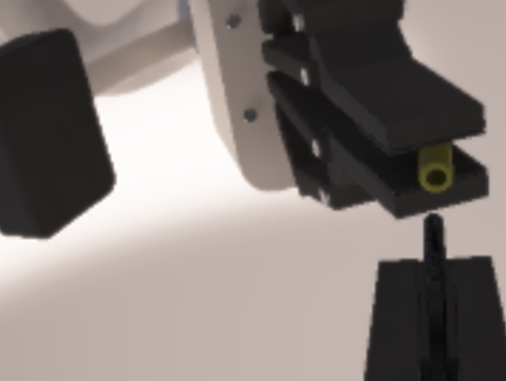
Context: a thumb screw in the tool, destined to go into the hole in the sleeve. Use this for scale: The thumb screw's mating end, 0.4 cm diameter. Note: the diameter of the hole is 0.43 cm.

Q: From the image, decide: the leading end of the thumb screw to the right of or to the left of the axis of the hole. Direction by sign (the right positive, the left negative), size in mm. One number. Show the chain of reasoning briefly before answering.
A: Tip at (433, 221), hole at (436, 178)
Gap along the axis ≈ 22.3 mm
Pushed straight in, it lands at (431, 166)
Its miss has a component of 4.8 px to the left
Scale that way ≈ 4.69 px/mm
Offset = 4.8 / 4.69 = 1.0 mm
Answer: -1.0
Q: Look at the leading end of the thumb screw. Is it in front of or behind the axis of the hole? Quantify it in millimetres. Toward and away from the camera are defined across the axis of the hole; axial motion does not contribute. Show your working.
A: Tip at (433, 221), hole at (436, 178)
Gap along the axis ≈ 22.3 mm
Pushed straight in, it lands at (431, 166)
Its miss has a component of 12.1 px toward the viewer
Scale that way ≈ 4.09 px/mm
Offset = 12.1 / 4.09 = 3.0 mm
Answer: 3.0 mm in front
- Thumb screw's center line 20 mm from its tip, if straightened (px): (436, 284)
